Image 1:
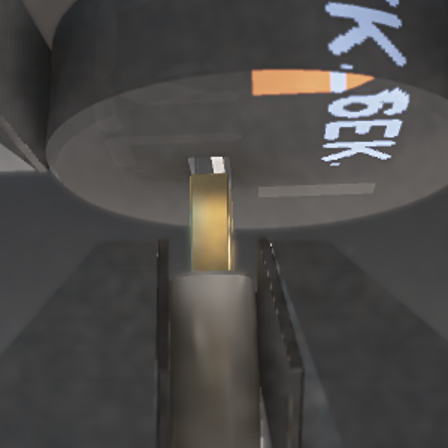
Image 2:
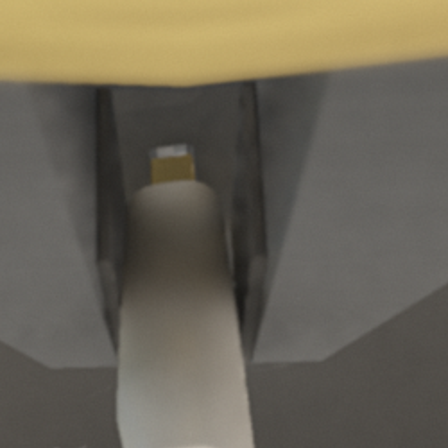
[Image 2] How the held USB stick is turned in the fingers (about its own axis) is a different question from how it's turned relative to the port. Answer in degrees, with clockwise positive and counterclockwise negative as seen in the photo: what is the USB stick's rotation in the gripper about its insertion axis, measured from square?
-6°
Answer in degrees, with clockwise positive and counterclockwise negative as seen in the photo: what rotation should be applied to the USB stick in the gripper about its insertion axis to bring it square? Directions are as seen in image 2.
+6°
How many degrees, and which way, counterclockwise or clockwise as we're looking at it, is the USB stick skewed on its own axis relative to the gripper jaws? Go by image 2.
6 degrees counterclockwise
